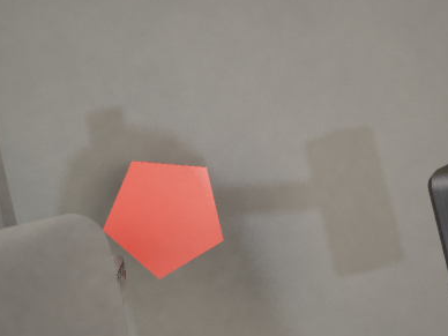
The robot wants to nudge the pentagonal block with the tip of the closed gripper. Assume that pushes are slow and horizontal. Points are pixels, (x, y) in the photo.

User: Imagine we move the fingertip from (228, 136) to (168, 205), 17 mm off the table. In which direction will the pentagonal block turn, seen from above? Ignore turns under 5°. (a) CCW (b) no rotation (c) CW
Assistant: b
